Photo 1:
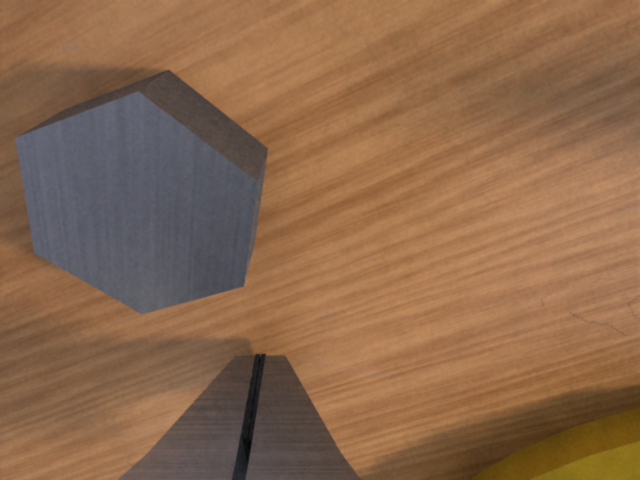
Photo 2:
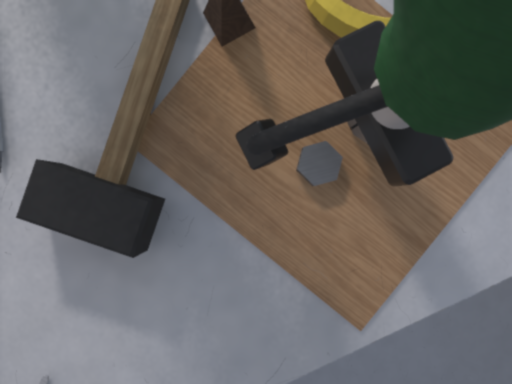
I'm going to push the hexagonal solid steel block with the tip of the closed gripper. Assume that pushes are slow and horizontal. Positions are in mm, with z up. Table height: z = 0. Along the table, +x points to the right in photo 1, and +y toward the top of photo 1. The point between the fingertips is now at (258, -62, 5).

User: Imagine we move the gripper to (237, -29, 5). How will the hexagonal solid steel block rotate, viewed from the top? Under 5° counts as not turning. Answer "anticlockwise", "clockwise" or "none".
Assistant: clockwise
